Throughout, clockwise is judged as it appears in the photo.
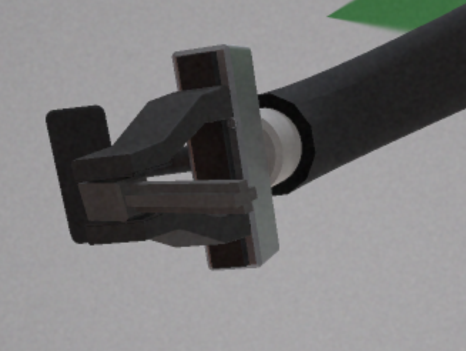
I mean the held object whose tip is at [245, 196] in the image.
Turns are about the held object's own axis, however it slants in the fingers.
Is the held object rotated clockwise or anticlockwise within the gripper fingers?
Anticlockwise

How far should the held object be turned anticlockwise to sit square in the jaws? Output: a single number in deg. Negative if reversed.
-6
